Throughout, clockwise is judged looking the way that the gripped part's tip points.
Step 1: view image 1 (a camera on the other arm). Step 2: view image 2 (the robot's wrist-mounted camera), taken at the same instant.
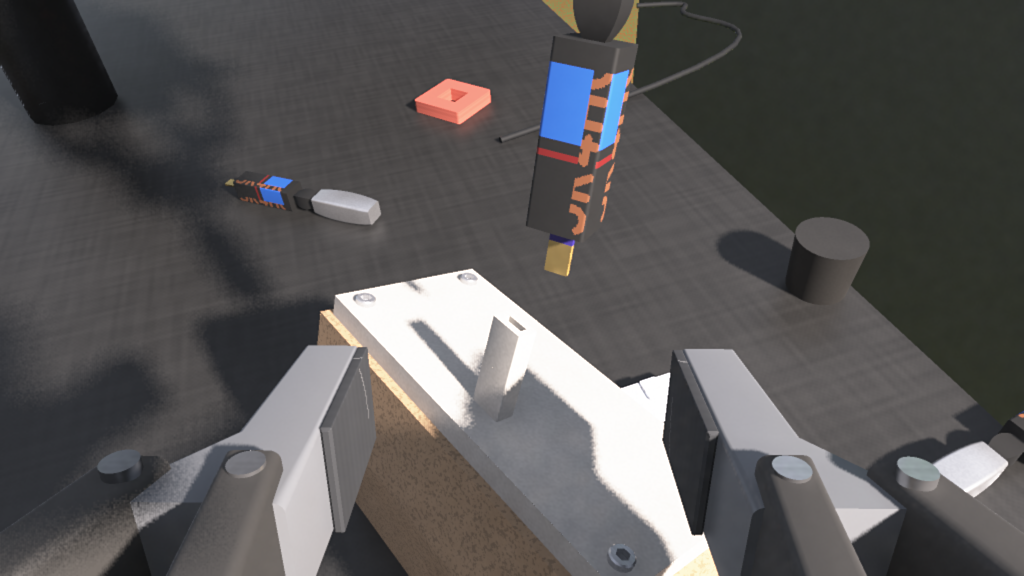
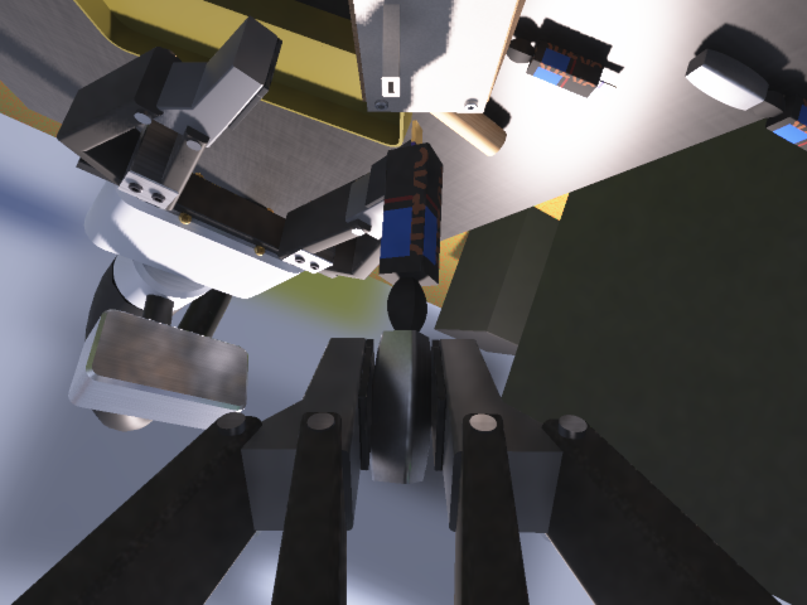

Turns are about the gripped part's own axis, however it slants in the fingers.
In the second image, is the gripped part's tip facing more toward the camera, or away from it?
Away
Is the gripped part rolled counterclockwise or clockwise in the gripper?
Counterclockwise
